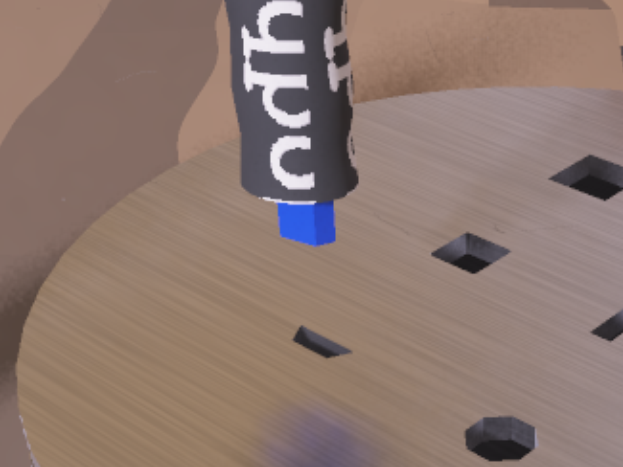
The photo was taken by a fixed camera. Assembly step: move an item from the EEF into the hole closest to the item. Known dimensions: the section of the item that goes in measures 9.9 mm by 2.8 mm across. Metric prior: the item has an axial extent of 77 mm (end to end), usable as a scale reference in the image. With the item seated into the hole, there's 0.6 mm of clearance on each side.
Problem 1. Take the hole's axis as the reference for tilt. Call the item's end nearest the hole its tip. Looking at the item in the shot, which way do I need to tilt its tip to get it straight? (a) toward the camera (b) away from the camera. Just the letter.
b
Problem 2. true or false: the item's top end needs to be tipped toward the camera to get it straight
true
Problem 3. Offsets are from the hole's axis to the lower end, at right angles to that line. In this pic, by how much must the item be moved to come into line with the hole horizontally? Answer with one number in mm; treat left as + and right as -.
-1 mm
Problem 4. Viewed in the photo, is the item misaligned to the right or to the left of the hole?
Left
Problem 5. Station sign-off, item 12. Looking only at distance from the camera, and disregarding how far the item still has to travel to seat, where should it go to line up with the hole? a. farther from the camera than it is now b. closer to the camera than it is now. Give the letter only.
b
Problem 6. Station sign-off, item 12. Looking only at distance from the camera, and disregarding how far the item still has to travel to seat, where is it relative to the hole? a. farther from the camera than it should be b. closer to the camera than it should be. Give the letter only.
a
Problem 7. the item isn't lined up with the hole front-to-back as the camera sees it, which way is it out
back, away from the camera
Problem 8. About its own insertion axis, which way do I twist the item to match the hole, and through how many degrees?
Clockwise, through 7 degrees.
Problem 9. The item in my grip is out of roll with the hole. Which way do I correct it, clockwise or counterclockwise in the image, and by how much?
Clockwise, by 7°.
